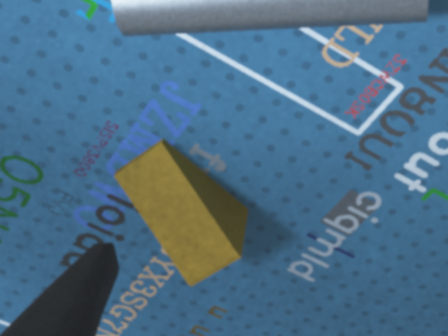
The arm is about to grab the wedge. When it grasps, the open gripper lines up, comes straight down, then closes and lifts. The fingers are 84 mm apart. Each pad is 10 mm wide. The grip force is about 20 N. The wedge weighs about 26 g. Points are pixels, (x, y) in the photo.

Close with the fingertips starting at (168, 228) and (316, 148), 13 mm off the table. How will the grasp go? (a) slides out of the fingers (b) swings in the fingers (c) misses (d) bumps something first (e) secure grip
d
